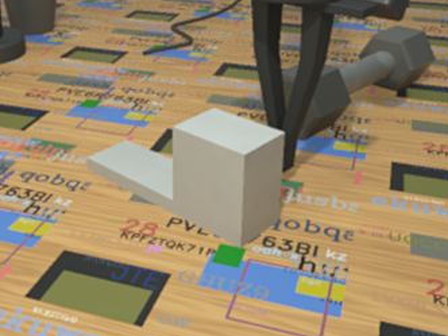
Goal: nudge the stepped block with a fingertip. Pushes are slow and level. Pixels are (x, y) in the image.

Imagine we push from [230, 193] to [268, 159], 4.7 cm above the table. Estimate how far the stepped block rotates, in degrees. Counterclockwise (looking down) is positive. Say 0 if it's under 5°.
22
